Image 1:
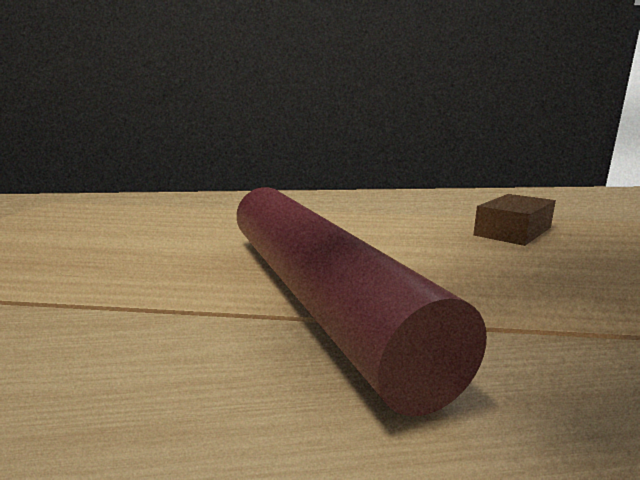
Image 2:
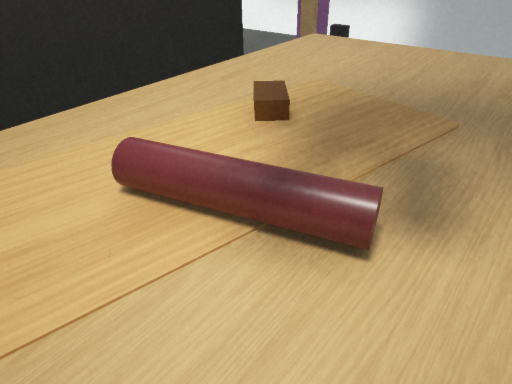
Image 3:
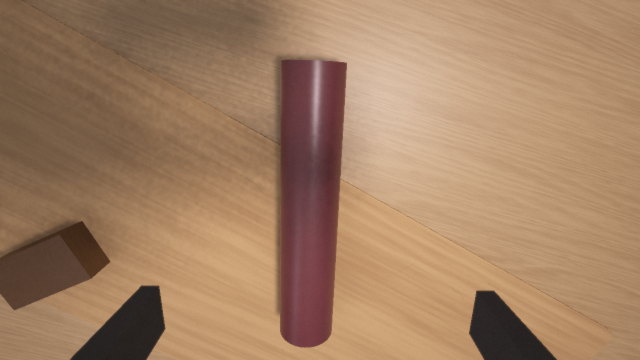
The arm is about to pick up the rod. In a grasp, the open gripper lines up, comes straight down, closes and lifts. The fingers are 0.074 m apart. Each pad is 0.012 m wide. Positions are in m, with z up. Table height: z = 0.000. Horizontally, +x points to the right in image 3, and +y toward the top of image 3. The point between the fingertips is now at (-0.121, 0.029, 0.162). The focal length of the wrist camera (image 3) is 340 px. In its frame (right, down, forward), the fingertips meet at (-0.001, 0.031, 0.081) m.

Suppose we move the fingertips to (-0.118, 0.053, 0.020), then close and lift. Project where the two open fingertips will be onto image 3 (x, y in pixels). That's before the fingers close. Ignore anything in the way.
(264, 124) and (384, 125)

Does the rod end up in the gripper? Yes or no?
Yes

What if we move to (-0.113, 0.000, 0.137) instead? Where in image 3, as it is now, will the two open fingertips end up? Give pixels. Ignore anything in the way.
(231, 330) and (451, 333)

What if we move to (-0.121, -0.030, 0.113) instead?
(232, 348) and (405, 350)

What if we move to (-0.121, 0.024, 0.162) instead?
(165, 327) and (469, 332)
